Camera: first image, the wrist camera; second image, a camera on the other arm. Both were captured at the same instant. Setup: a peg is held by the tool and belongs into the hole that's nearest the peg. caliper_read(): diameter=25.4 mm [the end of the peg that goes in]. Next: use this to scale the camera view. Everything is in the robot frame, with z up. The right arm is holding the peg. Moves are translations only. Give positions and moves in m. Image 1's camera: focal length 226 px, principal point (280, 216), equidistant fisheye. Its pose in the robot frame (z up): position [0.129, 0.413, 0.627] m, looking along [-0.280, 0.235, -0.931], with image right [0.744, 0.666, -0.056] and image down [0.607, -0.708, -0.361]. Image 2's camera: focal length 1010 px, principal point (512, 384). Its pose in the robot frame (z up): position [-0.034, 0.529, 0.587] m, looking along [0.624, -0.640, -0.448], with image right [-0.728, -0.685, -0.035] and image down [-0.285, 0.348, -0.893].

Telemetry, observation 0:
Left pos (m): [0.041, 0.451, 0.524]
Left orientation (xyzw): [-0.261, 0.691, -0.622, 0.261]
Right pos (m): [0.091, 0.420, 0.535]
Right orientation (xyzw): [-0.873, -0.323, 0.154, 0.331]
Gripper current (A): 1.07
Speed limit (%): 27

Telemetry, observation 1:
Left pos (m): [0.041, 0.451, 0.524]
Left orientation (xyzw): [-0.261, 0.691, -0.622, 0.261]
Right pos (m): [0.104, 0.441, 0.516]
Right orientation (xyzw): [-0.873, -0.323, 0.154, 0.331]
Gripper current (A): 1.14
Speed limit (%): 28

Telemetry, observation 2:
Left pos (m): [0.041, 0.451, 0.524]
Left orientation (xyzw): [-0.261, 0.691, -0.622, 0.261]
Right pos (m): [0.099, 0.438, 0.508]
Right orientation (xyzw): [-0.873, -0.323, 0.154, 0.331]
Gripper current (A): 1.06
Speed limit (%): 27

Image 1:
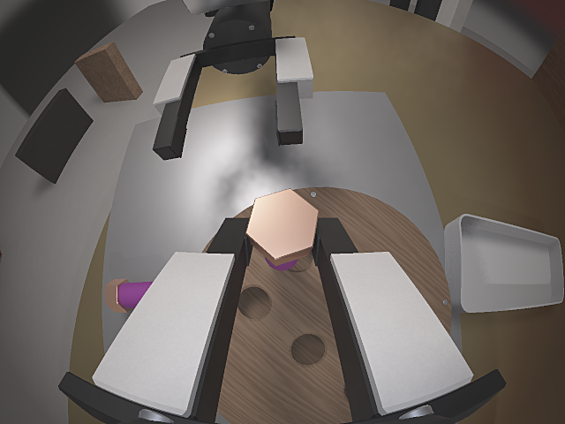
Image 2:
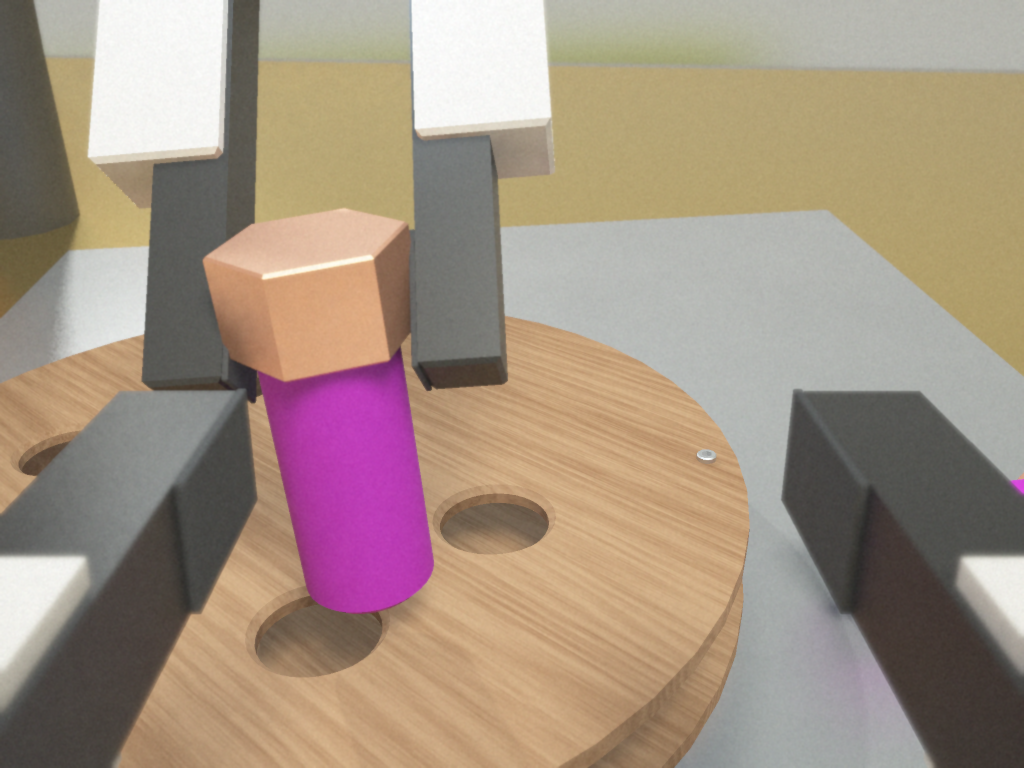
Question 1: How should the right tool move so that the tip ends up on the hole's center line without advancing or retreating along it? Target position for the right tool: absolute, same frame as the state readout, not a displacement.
[0.107, 0.447, 0.508]
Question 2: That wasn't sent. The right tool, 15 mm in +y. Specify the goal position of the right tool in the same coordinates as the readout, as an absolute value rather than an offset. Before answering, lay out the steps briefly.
Now at [0.099, 0.438, 0.508]
Move by [0.000, 0.015, 0.000]
x: 0.099 + 0.000 = 0.099
y: 0.438 + 0.015 = 0.453
z: 0.508 + 0.000 = 0.508
Answer: [0.099, 0.453, 0.508]
